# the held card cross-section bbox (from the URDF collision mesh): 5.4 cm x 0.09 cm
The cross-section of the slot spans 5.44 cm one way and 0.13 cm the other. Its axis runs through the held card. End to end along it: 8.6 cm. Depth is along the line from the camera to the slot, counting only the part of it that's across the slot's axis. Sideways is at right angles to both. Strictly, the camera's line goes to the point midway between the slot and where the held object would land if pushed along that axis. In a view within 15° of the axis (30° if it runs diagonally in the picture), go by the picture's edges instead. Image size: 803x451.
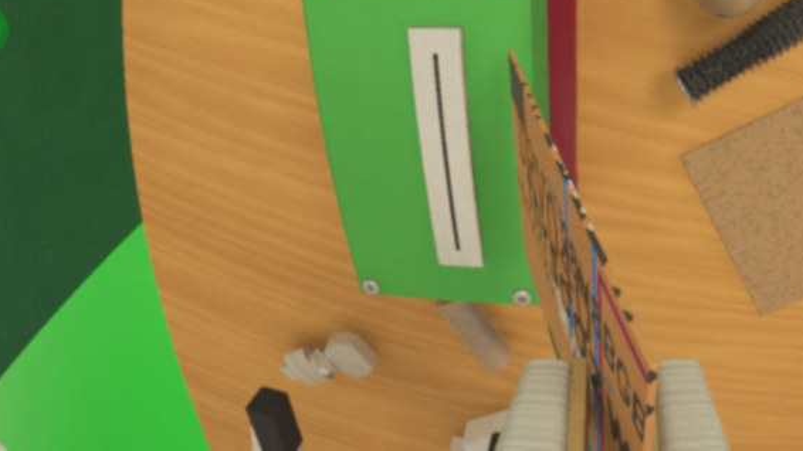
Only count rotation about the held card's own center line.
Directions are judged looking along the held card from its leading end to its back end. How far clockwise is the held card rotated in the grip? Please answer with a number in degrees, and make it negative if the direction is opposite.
0

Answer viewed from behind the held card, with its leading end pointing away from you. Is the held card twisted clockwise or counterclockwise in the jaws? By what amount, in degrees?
0 degrees
